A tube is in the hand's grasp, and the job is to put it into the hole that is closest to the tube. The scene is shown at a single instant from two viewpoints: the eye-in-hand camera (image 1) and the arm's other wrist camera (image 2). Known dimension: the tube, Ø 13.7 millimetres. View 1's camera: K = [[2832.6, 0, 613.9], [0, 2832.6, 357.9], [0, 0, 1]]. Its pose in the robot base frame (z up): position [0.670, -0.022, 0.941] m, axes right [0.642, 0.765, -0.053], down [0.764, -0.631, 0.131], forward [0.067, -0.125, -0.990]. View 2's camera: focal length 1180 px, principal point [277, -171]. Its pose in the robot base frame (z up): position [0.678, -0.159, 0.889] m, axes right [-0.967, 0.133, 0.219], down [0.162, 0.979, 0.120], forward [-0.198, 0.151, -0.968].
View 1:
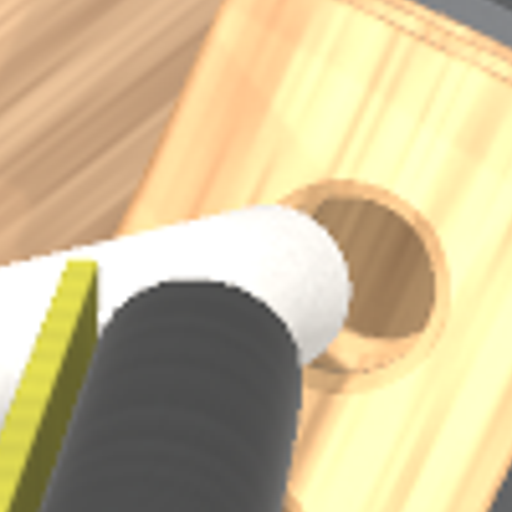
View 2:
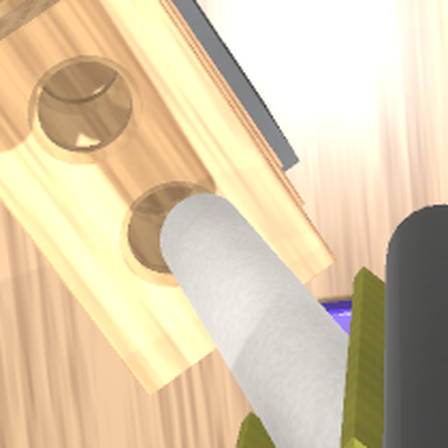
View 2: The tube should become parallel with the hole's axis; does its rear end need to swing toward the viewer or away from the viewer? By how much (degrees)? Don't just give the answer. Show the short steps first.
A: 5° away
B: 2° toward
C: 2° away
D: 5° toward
If it were straight, the tube would be seen about 27° from end-on
It's seen about 22° from end-on
Its rear end leans 27 - 22 = 5° toward the viewer, so its tip points away from the viewer
Answer: A
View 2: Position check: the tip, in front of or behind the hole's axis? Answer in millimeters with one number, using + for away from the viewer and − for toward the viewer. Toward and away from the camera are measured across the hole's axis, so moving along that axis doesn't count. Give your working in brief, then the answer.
Tip at [200, 234], hole at [174, 234]
Gap along the axis ≈ 8.1 mm
Pushed straight in, it lands at [193, 212]
Its miss has a component of 13.5 px toward the viewer
Scale that way ≈ 5.59 px/mm
Offset = 13.5 / 5.59 = 2.4 mm
Answer: -2.4
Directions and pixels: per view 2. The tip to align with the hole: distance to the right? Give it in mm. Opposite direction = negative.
-4.1
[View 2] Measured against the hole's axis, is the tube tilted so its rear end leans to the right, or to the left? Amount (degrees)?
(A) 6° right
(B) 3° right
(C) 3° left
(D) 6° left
A
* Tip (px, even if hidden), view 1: [273, 287]
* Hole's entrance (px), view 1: [343, 287]
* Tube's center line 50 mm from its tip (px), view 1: [27, 369]
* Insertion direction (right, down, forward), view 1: [0.05, -0.13, 0.99]
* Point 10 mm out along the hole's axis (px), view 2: [182, 262]
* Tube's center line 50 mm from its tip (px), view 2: [297, 366]
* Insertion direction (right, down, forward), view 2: [-0.22, -0.12, 0.97]
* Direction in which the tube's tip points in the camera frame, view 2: [-0.29, 0.01, 0.96]
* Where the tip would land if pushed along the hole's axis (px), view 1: [289, 276]
